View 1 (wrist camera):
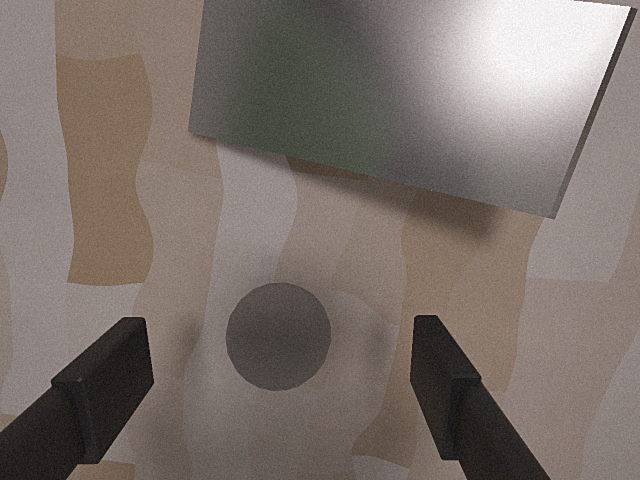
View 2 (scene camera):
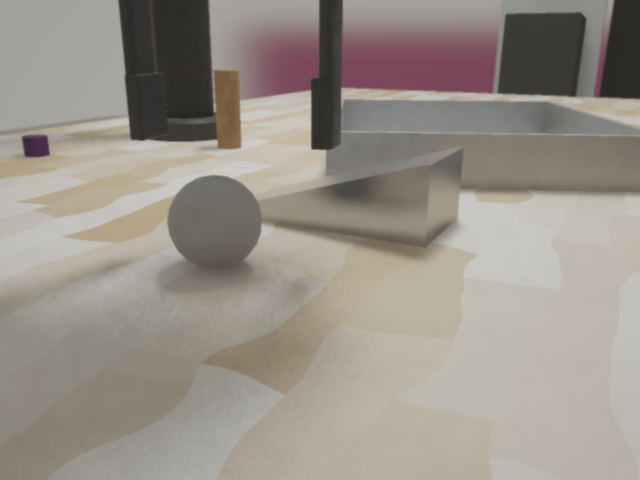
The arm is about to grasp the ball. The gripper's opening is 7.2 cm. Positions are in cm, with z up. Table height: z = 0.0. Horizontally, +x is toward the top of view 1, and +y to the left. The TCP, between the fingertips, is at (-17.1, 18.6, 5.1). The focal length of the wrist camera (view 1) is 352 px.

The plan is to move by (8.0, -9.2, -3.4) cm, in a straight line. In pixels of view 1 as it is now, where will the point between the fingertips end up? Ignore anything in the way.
(579, 61)

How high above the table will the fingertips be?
1.7 cm

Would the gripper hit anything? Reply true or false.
true
